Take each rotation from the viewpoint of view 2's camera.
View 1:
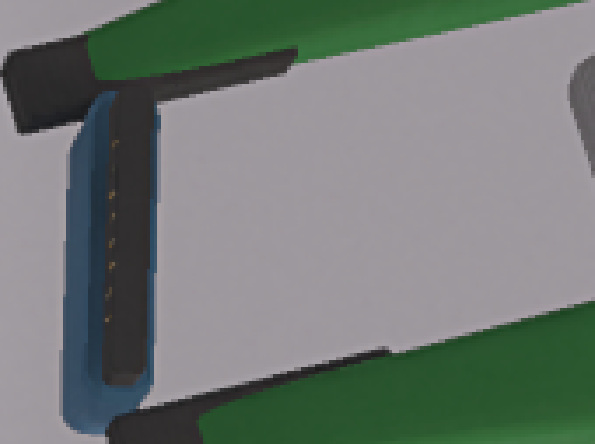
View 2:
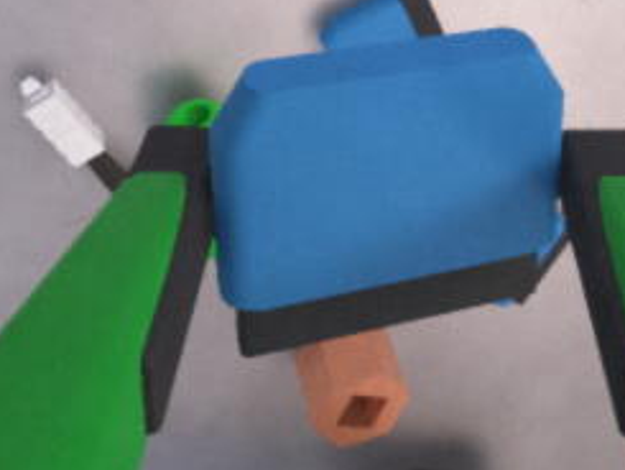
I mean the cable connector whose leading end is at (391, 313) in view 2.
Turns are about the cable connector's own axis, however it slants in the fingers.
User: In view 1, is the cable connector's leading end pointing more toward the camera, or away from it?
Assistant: Toward
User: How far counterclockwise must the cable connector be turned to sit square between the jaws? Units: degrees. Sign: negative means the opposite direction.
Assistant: -18
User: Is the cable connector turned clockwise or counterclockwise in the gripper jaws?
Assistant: Counterclockwise
